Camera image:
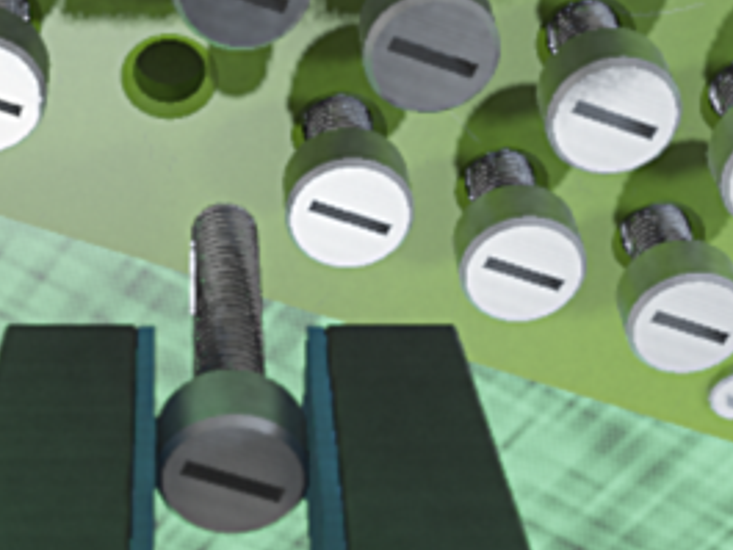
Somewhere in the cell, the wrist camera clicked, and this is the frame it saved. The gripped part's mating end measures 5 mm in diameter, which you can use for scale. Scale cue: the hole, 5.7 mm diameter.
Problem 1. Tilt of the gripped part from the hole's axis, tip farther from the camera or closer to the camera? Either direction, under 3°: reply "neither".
neither

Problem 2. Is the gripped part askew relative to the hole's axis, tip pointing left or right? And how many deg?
0°

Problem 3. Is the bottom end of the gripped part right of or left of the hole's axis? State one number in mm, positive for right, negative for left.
4.0

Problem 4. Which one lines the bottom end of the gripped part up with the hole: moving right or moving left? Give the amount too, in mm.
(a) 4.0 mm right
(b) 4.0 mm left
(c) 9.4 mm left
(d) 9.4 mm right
b

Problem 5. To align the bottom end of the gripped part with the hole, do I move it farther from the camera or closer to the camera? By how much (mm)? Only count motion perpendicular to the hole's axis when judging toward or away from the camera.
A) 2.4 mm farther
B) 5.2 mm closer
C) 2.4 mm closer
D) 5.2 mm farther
B

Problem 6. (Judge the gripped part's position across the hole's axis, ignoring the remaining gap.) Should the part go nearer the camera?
Yes
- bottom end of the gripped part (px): (224, 229)
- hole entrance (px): (169, 77)
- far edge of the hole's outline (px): (170, 109)
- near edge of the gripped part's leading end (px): (224, 201)
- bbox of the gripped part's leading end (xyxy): [191, 201, 257, 257]
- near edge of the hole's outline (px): (168, 44)
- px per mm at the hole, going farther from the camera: 11.5
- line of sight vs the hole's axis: 29°
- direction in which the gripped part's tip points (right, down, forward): [0.00, -0.58, 0.82]
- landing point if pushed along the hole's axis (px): (221, 135)
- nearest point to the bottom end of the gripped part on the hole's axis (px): (168, 169)
